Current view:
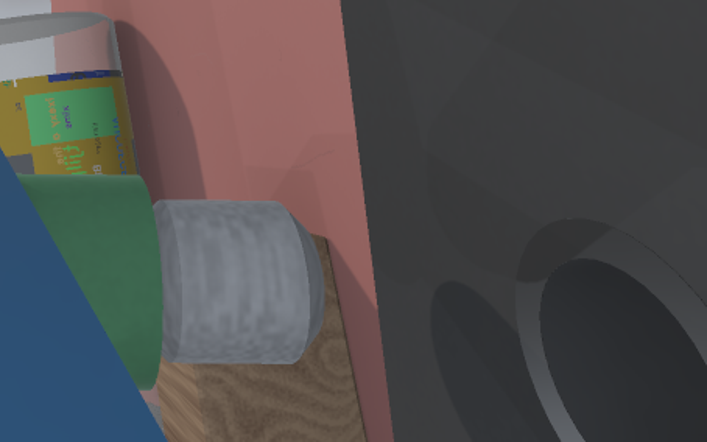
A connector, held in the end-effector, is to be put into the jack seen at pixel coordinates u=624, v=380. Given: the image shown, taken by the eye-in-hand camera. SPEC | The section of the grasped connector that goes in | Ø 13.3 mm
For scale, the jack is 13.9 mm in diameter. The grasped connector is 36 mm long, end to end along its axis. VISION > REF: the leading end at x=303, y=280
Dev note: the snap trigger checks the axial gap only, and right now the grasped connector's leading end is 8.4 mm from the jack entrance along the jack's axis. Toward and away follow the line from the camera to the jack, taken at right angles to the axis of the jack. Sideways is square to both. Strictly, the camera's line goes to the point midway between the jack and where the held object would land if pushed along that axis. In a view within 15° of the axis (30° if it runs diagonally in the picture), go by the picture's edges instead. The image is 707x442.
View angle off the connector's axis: 70.1°
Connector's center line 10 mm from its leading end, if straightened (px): x=189, y=297

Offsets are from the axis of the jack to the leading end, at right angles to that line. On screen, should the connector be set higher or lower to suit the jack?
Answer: lower
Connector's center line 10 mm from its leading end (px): x=187, y=279

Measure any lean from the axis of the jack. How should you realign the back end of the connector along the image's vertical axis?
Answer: Tilt it down
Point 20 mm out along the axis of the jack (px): x=293, y=433
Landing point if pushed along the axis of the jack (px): x=397, y=266

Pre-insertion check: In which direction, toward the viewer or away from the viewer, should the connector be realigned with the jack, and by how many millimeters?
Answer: Toward the viewer, 23.2 mm

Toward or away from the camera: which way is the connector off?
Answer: Away from the camera
